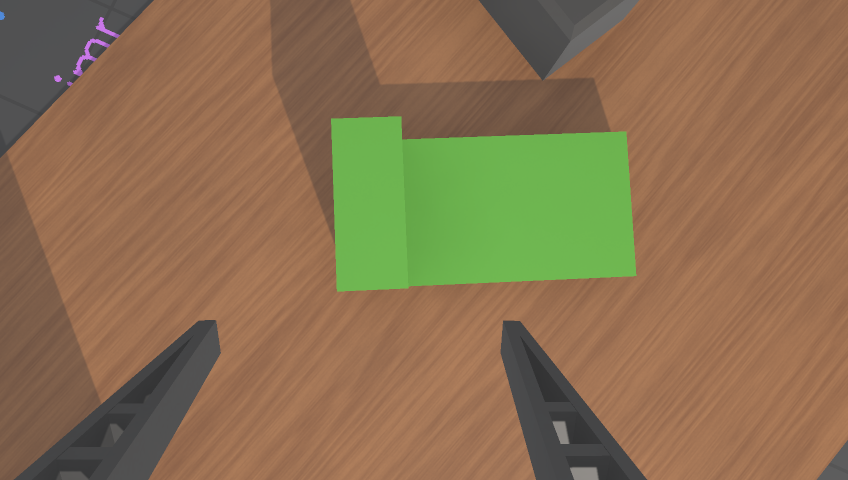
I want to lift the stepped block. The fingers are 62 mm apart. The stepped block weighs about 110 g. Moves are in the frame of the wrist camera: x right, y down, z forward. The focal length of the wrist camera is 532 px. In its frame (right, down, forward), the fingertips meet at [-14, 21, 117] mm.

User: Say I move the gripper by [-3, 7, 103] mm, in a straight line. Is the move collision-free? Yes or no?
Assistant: No

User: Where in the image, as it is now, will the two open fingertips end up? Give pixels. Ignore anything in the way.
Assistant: [307, 307] and [457, 307]
